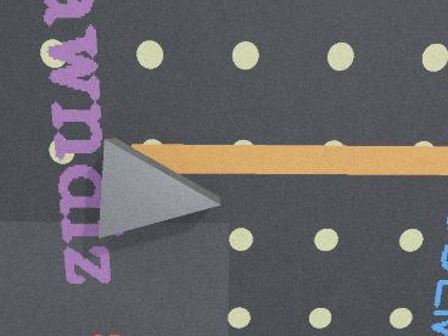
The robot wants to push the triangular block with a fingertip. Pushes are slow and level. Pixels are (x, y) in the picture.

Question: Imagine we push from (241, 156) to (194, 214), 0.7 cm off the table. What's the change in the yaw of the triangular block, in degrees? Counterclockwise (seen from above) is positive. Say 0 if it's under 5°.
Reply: -38
